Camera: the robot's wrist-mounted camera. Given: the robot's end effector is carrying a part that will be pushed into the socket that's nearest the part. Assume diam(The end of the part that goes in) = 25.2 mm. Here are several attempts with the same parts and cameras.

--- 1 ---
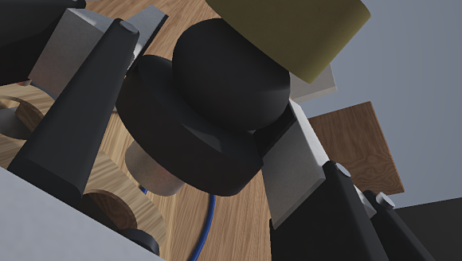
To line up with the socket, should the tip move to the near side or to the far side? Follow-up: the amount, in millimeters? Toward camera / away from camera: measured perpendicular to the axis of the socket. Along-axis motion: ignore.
0.8 mm to the near side
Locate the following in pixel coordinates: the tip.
x=151, y=171
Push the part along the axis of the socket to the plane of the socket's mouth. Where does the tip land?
x=113, y=221

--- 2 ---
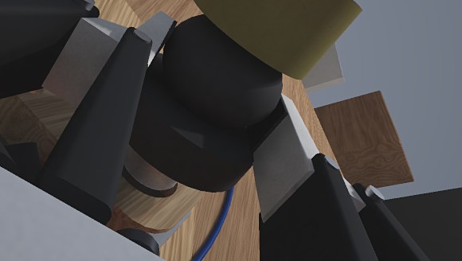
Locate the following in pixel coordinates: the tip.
x=148, y=165
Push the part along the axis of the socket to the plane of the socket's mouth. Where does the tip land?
x=147, y=167

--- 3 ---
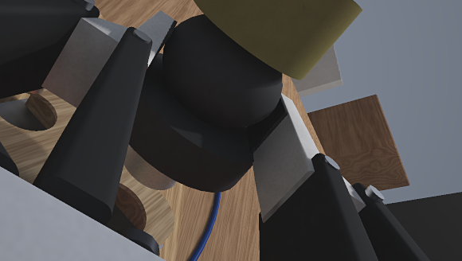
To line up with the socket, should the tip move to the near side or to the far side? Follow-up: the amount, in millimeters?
0.0 mm
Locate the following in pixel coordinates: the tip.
x=148, y=165
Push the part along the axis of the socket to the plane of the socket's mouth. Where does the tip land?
x=116, y=207

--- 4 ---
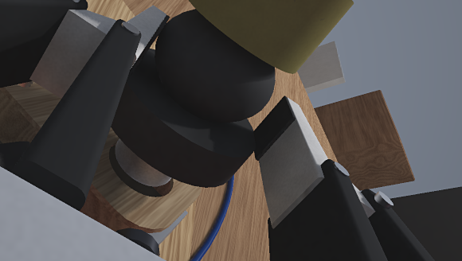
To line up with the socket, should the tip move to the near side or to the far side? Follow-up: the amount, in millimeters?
0.7 mm to the near side
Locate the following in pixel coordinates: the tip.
x=142, y=161
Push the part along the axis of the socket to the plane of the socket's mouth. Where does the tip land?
x=140, y=164
